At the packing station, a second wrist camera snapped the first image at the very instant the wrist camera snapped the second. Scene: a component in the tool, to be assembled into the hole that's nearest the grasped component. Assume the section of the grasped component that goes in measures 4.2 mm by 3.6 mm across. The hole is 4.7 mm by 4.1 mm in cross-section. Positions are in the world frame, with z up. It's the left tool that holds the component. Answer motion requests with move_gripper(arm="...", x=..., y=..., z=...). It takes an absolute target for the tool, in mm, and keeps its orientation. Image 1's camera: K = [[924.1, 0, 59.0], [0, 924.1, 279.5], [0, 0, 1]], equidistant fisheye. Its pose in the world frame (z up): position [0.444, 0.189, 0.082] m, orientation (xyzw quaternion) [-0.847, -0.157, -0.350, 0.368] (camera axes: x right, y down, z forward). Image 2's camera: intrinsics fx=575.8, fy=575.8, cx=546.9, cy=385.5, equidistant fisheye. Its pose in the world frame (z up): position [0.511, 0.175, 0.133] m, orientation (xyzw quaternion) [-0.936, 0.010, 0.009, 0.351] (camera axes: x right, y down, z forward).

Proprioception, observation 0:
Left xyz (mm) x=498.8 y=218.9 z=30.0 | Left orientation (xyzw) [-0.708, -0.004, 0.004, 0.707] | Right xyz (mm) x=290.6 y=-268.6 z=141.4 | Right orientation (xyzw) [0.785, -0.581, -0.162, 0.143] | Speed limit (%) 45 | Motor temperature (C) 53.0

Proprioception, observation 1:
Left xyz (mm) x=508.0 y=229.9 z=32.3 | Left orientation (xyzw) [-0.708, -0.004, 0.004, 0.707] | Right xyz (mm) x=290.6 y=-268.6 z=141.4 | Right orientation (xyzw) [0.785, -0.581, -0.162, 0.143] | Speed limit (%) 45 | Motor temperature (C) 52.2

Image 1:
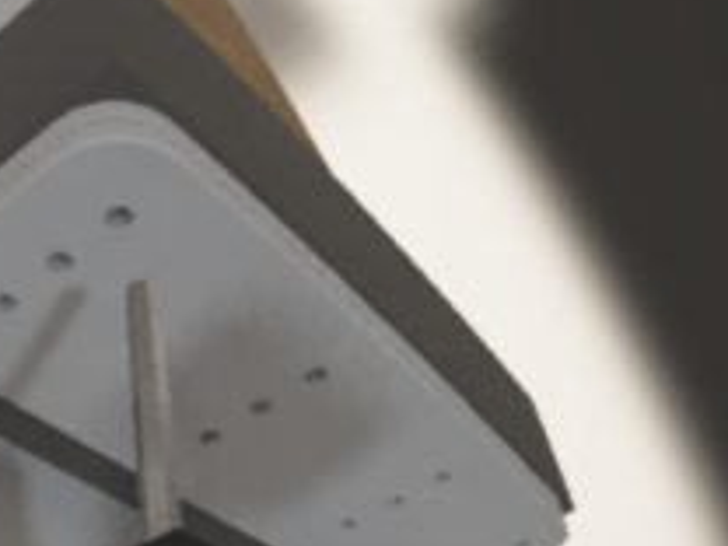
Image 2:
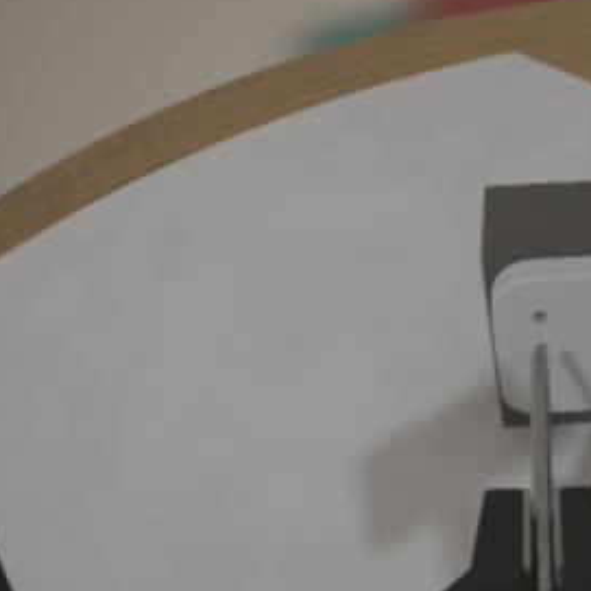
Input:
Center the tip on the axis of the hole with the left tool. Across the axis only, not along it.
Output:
move_gripper(arm="left", x=509.2, y=230.0, z=29.0)
